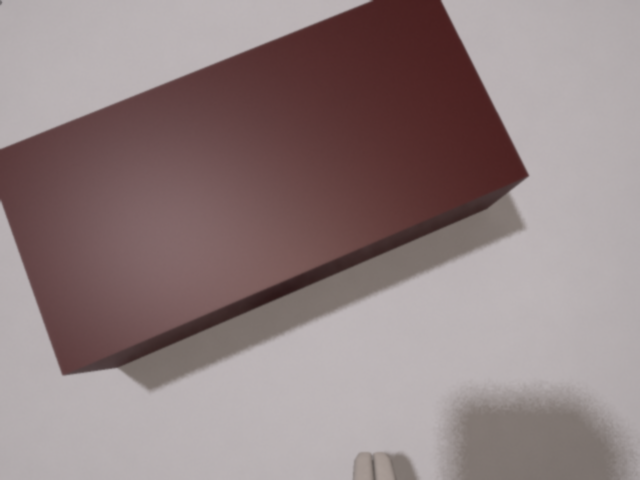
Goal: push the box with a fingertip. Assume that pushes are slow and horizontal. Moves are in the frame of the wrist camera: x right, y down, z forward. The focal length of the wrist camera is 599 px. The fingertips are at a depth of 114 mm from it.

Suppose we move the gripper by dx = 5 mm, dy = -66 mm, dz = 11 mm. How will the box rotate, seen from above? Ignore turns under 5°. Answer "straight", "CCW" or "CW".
CCW
